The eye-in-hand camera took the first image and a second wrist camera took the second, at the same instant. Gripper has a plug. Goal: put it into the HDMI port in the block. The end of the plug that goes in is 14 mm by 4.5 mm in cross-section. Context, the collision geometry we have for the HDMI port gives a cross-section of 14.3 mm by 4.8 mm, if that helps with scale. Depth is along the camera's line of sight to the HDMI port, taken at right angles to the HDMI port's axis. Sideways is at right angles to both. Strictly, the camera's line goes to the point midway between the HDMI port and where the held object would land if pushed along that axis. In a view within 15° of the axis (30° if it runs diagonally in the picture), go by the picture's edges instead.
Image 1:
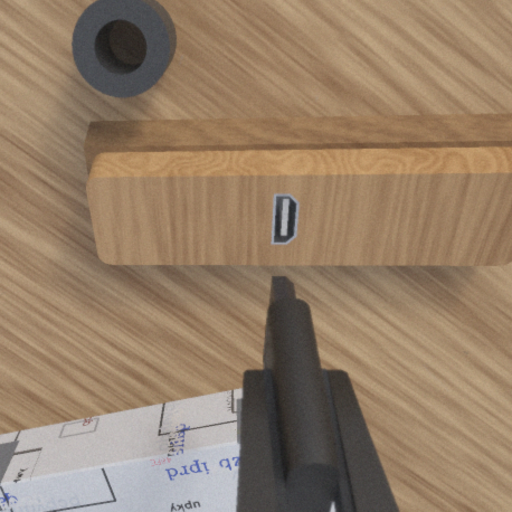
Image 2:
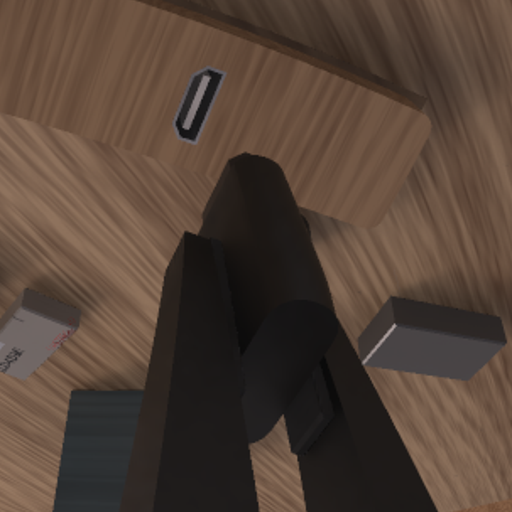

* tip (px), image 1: (280, 300)
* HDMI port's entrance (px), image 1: (285, 219)
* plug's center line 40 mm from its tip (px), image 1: (306, 482)
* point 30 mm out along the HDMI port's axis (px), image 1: (293, 311)
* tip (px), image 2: (228, 191)
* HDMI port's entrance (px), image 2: (196, 104)
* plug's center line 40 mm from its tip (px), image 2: (265, 362)
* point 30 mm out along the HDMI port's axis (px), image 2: (218, 171)
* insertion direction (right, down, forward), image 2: [-0.01, -0.55, 0.84]
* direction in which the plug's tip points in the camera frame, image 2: [0.04, -0.53, 0.84]
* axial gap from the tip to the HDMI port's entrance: 29.5 mm
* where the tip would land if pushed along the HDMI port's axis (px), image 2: (205, 122)
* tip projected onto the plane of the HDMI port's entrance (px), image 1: (273, 210)
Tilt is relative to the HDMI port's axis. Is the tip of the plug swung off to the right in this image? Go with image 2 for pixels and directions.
Yes.
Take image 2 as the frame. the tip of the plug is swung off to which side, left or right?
right
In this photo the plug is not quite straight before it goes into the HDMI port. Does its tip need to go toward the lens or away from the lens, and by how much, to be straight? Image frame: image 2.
Toward the lens, 2°
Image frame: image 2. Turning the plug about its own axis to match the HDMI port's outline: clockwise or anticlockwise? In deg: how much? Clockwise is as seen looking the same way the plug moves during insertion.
anticlockwise, 2°
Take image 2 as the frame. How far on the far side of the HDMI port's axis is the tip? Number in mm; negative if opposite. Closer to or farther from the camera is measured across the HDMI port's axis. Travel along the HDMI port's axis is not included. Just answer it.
4.0
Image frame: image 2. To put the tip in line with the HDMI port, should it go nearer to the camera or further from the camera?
nearer
